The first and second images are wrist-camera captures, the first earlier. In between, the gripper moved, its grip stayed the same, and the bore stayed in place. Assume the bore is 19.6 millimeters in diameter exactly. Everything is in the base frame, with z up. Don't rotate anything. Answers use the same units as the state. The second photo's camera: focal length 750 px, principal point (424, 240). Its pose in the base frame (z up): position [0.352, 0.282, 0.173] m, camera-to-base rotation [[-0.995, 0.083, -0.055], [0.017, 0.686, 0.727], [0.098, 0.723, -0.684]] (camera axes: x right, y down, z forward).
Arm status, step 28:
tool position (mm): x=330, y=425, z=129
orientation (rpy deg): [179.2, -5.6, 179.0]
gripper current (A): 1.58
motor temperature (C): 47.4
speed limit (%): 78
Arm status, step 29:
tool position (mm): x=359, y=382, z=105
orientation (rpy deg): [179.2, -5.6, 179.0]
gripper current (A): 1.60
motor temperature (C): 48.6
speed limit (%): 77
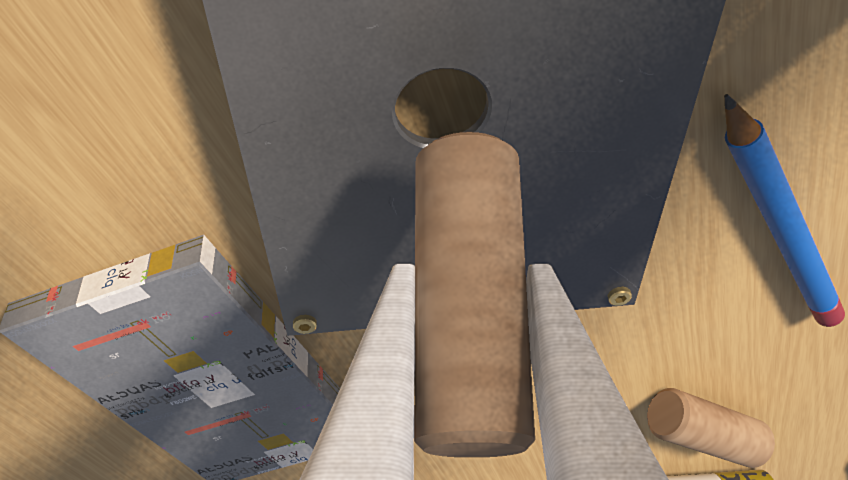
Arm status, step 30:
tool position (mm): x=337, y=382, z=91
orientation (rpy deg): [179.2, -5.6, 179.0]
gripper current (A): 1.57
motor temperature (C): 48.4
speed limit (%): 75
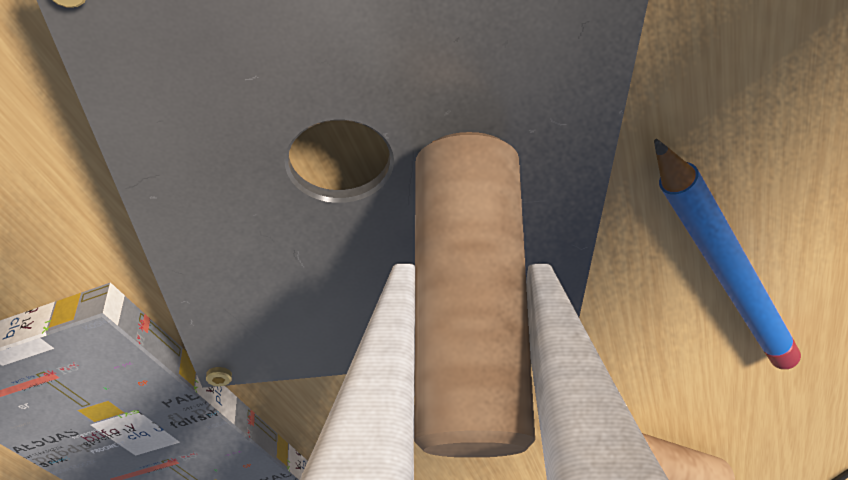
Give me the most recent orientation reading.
[179.2, -5.6, 179.0]

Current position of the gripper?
x=337, y=382, z=91

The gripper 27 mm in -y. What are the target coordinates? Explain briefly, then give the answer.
Now at x=337, y=382, z=91
Move by x=0, y=-27, z=0
x: 337 + 0 = 337
y: 382 - 27 = 355
z: 91 + 0 = 91
Answer: x=337, y=355, z=91
